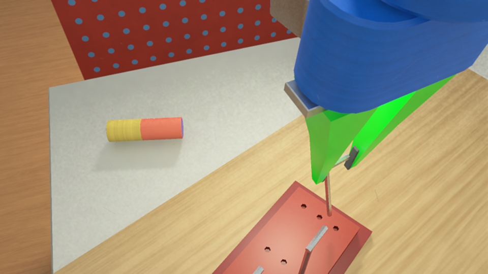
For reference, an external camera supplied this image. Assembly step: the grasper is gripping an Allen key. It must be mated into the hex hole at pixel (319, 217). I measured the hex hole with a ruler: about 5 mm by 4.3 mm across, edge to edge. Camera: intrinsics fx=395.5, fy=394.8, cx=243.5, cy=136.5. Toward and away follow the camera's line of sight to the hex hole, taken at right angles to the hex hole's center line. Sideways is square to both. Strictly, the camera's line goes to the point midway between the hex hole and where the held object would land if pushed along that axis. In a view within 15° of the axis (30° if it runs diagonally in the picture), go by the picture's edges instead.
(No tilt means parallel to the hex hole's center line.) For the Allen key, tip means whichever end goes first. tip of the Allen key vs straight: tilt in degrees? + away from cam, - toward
-4°
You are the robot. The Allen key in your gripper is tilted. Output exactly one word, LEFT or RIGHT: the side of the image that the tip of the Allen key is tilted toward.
RIGHT
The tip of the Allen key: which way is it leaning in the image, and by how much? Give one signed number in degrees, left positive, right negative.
-14°
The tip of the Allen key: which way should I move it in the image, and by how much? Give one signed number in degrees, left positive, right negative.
14°
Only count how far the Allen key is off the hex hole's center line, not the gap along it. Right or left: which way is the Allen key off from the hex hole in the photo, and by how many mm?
Right, 6.7 mm
